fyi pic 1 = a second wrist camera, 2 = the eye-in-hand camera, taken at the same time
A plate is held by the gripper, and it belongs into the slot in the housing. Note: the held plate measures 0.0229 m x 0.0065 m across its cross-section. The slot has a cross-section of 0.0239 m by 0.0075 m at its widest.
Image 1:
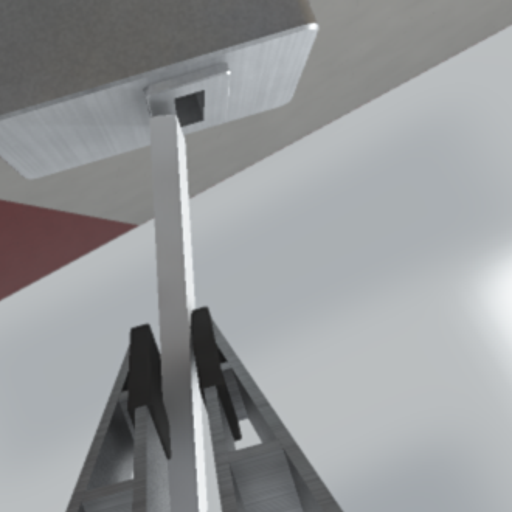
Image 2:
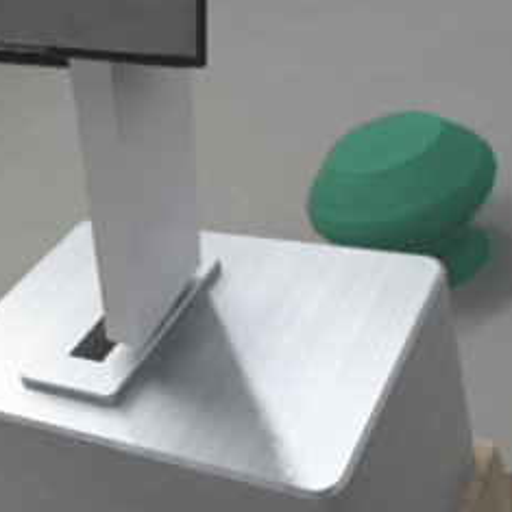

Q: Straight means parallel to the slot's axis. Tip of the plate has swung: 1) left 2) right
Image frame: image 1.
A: 2

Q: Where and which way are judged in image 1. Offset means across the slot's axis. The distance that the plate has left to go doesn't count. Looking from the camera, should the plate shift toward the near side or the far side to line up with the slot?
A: Near side

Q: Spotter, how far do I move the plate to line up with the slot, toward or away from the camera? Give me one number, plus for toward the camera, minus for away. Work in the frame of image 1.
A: +2 mm

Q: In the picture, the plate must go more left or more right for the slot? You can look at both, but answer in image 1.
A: More right

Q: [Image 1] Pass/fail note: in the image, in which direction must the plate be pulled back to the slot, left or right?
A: Right

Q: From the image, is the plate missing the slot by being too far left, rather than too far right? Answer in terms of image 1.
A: Yes
